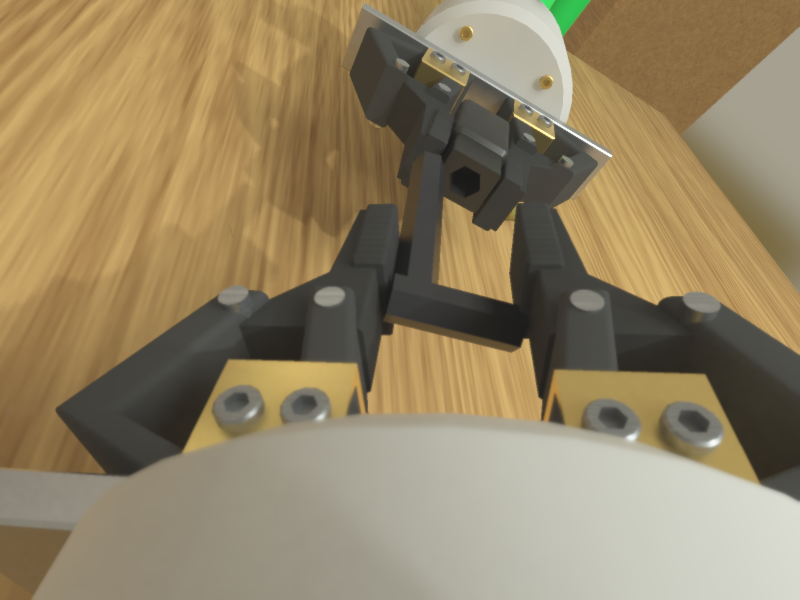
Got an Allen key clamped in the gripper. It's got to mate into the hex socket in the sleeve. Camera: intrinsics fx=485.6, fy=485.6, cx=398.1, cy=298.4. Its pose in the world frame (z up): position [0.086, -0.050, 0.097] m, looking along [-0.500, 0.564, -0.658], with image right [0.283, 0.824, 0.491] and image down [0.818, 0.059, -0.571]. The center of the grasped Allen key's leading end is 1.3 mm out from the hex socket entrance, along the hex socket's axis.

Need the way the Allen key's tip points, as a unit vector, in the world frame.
[-0.88, 0.47, -0.09]
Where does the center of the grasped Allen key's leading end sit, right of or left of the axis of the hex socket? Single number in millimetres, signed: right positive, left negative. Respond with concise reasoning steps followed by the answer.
Tip at (429, 165), hex socket at (464, 182)
Gap along the axis ≈ 1.3 mm
Pushed straight in, it lands at (429, 163)
Its miss has a component of 38.7 px left
Scale that way ≈ 3.68 px/mm
Offset = 38.7 / 3.68 = 10.5 mm
Answer: -10.5
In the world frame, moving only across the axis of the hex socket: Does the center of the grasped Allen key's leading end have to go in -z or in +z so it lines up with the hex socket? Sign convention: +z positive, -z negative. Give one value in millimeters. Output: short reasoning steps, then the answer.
Move right ≈ 10.5 mm, along [0.51, 0.79, 0.34]
Move away from the camera ≈ 2.6 mm, along [0.21, 0.26, -0.94]
z: 10.5 × 0.34 + 2.6 × -0.94 = 1.1 mm
Answer: 1.1
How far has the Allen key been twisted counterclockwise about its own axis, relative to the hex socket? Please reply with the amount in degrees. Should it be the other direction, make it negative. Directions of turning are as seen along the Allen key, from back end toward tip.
12
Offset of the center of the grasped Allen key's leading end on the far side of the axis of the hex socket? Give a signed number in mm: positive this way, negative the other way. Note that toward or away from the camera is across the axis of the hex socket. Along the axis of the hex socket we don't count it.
-2.6
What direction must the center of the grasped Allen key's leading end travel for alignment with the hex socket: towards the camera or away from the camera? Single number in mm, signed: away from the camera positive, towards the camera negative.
2.6
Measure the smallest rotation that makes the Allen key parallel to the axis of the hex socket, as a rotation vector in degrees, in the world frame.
[2, 2, -5]
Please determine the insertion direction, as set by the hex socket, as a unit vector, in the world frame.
[-0.83, 0.55, -0.04]
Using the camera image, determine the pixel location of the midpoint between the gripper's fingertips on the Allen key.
(455, 240)
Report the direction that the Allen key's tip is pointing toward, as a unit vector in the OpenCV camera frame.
[0.10, -0.64, 0.76]
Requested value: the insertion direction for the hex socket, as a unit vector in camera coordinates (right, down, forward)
[0.20, -0.63, 0.75]
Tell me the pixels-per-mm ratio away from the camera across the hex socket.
3.4
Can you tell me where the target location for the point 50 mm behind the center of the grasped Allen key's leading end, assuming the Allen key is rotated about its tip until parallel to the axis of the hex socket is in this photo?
(389, 276)
